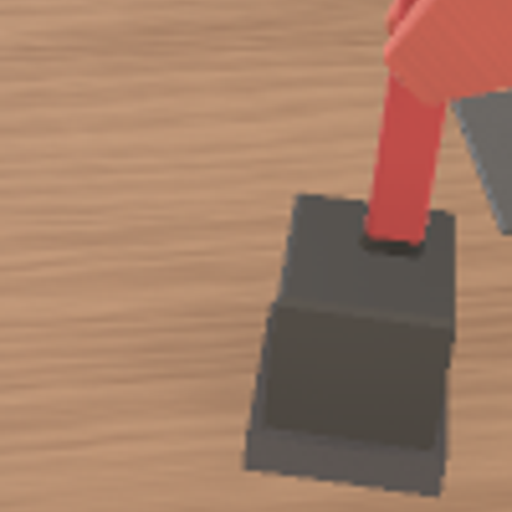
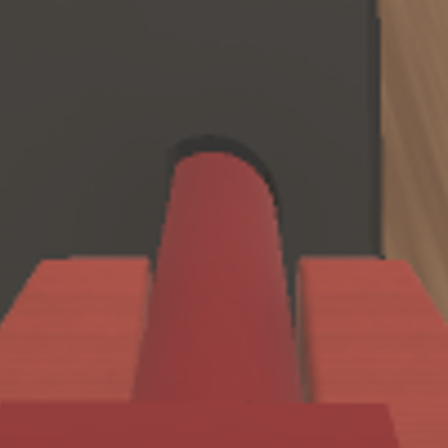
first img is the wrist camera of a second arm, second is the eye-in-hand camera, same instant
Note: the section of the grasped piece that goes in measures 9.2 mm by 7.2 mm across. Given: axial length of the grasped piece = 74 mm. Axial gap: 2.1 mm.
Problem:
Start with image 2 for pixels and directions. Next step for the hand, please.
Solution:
It's lined up and straight, so guide it straight in.
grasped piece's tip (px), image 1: (394, 232)
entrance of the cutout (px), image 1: (391, 243)
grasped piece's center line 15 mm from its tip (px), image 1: (408, 148)
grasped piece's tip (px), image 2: (212, 217)
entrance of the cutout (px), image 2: (209, 208)
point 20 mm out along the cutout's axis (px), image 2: (205, 291)
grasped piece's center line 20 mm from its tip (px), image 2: (207, 304)
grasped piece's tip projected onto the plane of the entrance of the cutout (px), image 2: (212, 210)
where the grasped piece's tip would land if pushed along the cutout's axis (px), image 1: (392, 243)
